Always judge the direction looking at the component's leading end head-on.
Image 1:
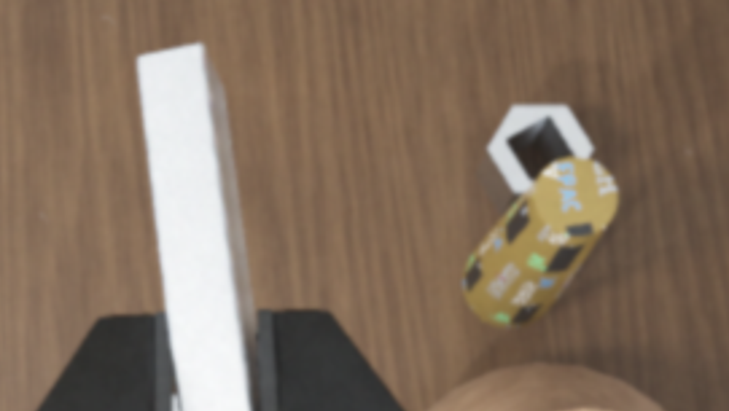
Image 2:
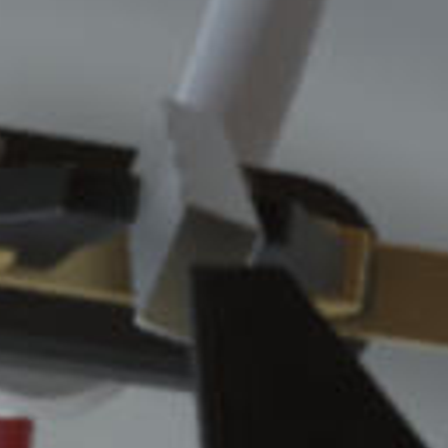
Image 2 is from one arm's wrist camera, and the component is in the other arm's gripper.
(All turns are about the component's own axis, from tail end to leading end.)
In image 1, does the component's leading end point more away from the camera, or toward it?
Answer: away
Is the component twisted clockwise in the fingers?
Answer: yes
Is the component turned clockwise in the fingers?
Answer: yes
